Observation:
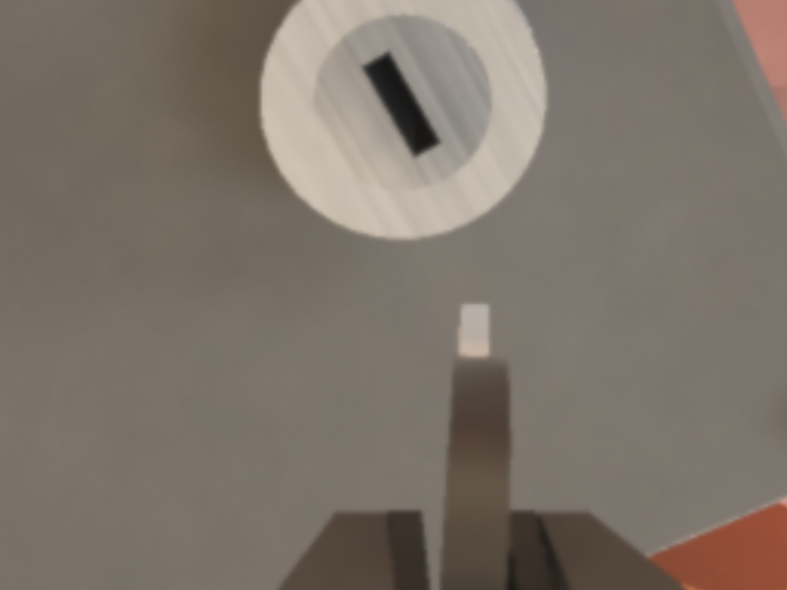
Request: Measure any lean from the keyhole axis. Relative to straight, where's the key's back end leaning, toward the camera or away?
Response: It's leaning toward the camera.
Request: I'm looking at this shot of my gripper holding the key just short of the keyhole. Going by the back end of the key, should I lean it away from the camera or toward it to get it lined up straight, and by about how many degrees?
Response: Away from the camera, 2°
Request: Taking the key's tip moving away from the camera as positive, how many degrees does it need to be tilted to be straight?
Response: -2°
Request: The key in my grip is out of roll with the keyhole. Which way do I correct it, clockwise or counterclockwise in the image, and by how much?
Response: Counterclockwise, by 31°.
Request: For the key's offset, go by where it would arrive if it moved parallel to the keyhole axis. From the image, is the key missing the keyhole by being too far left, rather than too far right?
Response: No
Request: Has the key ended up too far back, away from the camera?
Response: Yes
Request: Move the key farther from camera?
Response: No
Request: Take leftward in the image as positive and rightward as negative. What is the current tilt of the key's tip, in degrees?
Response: -2°
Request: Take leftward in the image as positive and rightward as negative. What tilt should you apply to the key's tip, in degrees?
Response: 2°
